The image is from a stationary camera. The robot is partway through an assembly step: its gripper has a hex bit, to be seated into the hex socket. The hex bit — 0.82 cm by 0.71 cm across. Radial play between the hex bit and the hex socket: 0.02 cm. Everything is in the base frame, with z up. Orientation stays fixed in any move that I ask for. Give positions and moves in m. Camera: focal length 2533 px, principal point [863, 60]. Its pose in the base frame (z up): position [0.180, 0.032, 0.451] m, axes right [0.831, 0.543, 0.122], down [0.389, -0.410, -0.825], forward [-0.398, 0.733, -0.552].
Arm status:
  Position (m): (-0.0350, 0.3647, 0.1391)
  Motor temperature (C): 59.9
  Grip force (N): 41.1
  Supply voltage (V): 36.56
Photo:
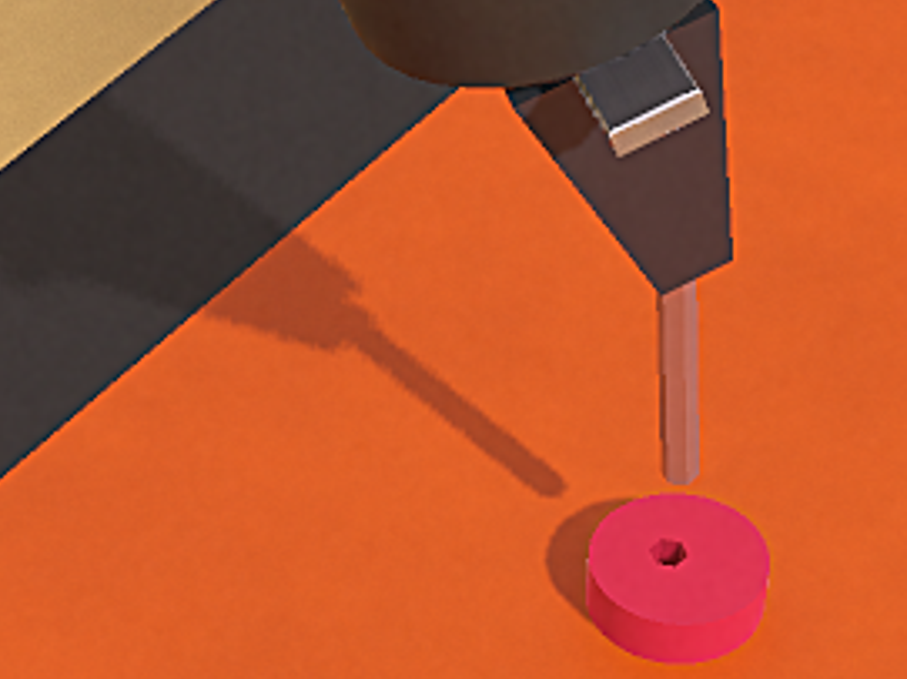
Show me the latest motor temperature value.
59.9 C
